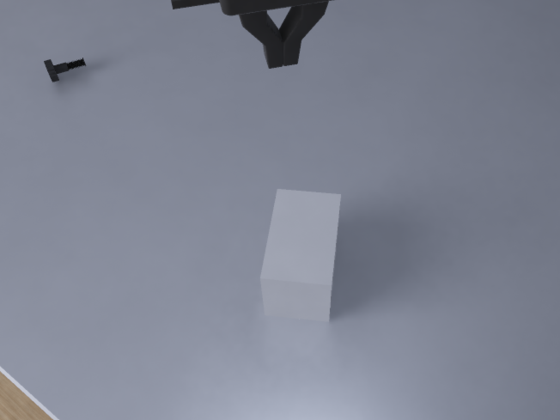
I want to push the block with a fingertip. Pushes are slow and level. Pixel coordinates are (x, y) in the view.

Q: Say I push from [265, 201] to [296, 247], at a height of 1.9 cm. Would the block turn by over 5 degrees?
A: Yes.
